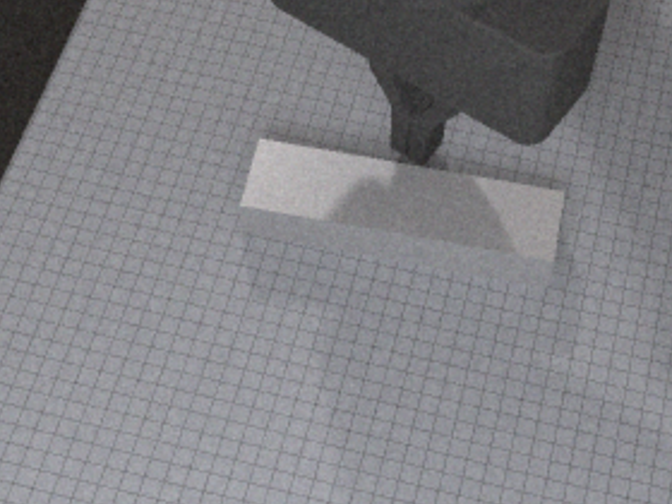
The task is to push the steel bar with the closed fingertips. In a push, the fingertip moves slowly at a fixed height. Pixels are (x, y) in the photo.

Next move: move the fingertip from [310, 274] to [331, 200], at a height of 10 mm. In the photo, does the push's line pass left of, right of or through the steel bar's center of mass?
Left of it

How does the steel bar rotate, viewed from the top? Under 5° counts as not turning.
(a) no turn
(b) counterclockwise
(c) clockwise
c
